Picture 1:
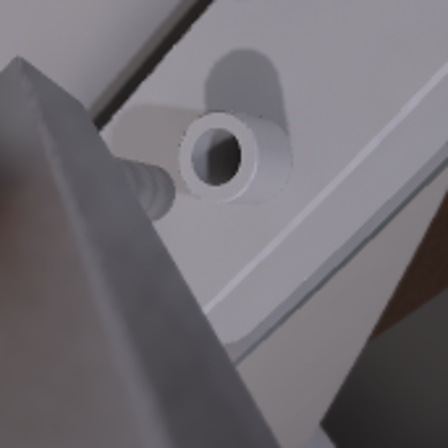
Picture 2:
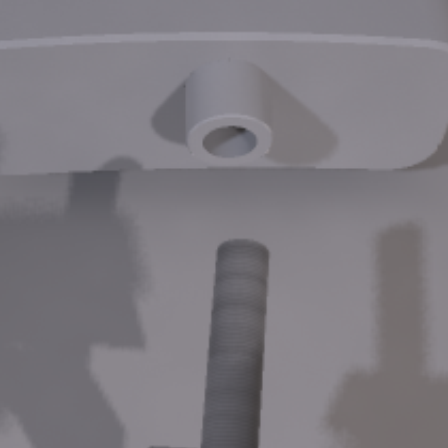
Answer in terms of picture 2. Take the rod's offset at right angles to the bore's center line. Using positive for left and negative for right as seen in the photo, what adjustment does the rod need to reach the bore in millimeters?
+1.4 mm
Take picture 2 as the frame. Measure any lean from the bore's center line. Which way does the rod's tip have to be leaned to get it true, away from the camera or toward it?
Toward
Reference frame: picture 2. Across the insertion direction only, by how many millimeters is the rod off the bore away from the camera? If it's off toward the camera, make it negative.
-9.2 mm
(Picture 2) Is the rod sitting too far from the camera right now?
No
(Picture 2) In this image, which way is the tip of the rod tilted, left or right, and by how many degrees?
Right, 6 degrees
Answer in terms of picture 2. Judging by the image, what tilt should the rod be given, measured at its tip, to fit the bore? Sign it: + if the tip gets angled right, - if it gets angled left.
-6°
